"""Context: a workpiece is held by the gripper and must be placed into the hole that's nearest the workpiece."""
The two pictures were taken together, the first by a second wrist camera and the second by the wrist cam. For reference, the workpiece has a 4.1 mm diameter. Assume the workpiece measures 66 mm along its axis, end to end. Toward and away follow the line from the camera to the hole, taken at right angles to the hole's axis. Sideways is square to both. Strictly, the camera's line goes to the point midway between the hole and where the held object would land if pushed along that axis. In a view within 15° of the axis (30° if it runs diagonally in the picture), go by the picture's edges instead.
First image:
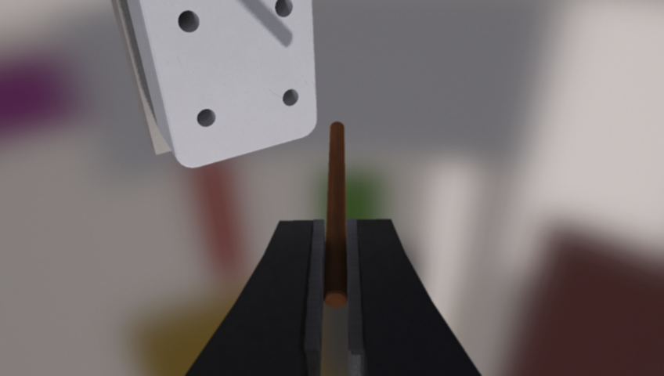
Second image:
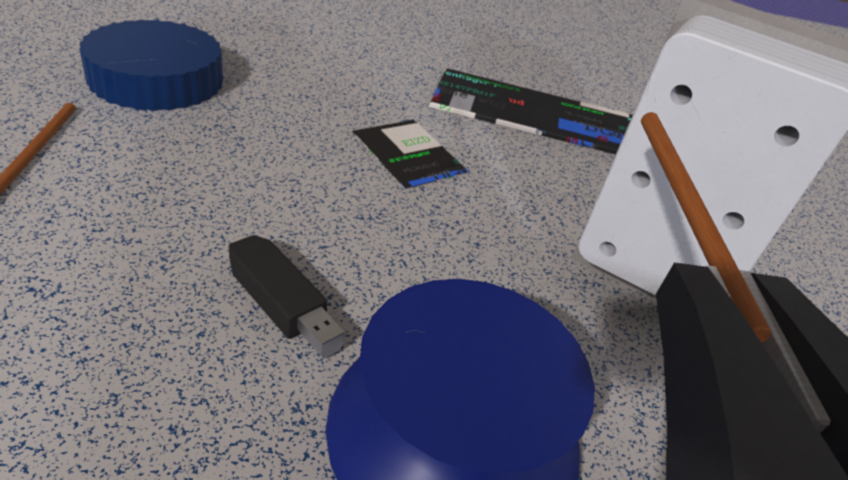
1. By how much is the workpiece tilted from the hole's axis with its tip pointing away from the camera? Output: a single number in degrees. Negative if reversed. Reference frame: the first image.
24
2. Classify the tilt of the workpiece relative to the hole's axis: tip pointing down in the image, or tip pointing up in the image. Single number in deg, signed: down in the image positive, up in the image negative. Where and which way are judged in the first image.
-21
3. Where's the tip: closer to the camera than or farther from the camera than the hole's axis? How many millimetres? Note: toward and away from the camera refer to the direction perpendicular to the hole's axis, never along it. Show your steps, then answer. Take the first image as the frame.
The first image: tip at (337, 127), hole at (290, 97)
The second image: tip at (649, 119), hole at (681, 94)
Let g be the gap along the axis, d the offset away from the first image's camera, and s the offset downward in the first image
s ≈ -1.0 mm
In the first image it looks 15.3 mm out along the axis: 0.55 g + 0.84 d + 0.01 s = 15.3
In the second image it looks 8.1 mm out along the axis: 0.36 g - 0.52 d - 0.78 s = 8.1
Solving: g = 24.0 mm, d = 2.5 mm
Answer: Farther, 2.5 mm
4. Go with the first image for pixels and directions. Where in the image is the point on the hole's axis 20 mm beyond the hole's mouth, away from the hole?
(322, 120)
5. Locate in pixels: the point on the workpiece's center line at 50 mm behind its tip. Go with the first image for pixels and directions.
(336, 239)
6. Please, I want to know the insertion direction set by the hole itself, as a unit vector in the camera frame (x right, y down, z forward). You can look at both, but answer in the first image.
[-0.51, -0.47, 0.72]
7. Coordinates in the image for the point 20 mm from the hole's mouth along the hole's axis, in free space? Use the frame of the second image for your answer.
(661, 120)
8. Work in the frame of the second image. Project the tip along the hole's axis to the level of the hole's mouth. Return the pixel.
(673, 87)
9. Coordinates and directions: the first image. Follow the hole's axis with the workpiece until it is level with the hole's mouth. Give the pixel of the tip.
(297, 98)
